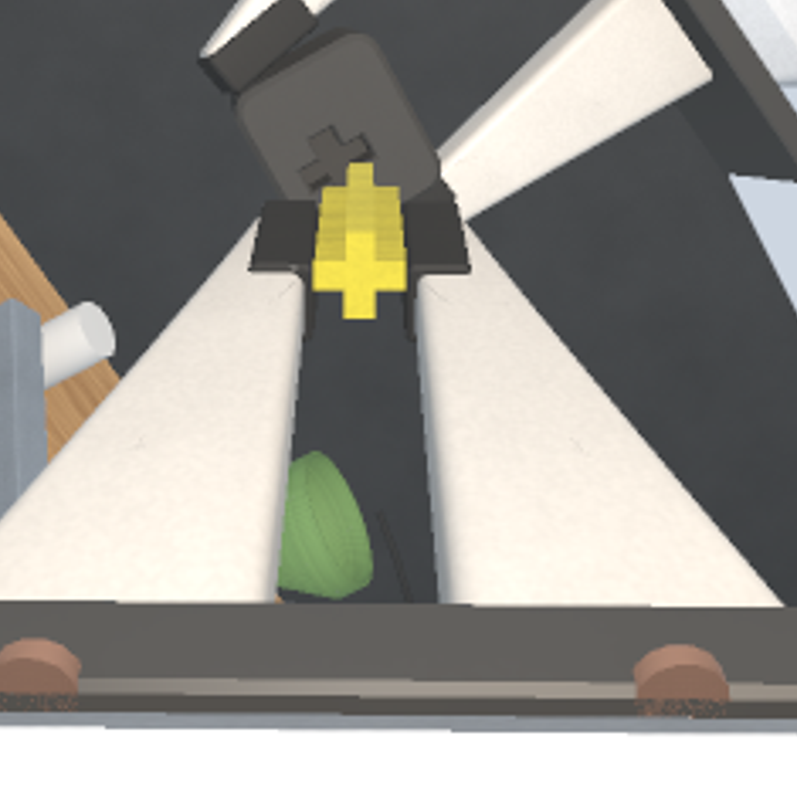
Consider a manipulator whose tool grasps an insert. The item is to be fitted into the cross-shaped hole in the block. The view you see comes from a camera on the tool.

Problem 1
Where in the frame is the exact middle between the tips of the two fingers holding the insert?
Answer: [360, 234]
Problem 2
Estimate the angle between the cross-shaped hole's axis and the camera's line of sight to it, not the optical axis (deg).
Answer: 14.1
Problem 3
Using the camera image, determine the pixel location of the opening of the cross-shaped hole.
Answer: [338, 164]
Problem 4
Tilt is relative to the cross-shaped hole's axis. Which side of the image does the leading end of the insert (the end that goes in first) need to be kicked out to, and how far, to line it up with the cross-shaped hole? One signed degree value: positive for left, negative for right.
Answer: 9.9°
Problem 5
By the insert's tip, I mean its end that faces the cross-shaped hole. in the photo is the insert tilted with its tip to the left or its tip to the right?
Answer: right
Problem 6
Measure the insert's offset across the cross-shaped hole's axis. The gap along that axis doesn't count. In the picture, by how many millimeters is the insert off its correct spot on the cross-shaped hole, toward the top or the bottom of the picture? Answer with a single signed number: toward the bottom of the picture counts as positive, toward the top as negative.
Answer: +2.1 mm
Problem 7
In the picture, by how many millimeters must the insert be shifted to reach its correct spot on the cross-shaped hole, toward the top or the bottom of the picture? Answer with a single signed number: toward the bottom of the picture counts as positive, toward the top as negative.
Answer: -2.1 mm
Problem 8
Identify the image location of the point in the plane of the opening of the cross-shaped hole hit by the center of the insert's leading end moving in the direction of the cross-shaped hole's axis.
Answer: [346, 178]
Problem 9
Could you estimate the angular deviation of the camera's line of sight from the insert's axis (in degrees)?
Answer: 18.7
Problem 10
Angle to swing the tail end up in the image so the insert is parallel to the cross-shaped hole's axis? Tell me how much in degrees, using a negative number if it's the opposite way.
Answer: 5.5
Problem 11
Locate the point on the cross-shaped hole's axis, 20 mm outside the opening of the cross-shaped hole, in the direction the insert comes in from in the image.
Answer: [361, 194]
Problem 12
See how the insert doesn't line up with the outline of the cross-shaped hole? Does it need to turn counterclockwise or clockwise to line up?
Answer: counterclockwise
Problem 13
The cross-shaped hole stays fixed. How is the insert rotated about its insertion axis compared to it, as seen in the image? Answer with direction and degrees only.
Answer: clockwise 28.5 degrees
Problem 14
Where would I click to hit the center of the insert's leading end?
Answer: [360, 197]
